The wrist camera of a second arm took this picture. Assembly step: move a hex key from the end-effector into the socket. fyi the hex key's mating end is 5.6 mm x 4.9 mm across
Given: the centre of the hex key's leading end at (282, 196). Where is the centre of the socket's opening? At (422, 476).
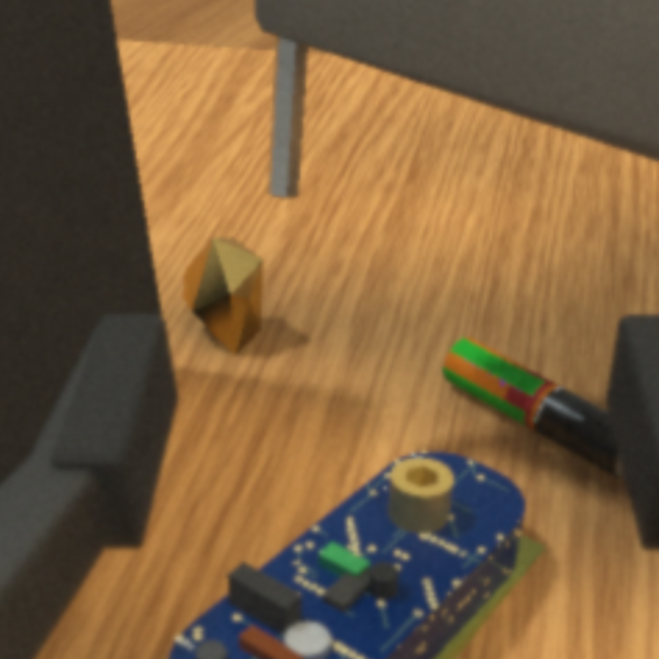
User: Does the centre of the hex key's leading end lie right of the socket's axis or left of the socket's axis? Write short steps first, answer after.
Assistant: Tip at (282, 196), socket at (422, 476)
Gap along the axis ≈ 32.5 mm
Pushed straight in, it lands at (281, 359)
Its miss has a component of 146.0 px left
Scale that way ≈ 5.71 px/mm
Offset = 146.0 / 5.71 = 25.6 mm
=> left
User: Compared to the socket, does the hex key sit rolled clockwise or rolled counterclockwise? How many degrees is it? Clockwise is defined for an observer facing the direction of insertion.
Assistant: Can't tell exactly from this view: probably between 6° counterclockwise and 37° counterclockwise. A closer look or another angle would help.
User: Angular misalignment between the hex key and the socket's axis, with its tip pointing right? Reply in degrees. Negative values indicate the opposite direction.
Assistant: -2
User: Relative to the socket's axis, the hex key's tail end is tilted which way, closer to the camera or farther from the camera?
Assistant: farther
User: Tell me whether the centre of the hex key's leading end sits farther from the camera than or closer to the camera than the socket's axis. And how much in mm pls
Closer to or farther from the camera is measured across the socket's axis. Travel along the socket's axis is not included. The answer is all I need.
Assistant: 34.5 mm farther
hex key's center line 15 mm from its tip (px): (288, 105)
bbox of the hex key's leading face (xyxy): [267, 193, 298, 199]
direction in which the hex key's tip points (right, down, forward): [-0.09, 0.93, 0.36]
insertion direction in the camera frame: [-0.06, 0.83, 0.56]
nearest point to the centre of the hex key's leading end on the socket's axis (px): (440, 297)
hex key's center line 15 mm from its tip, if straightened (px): (283, 109)
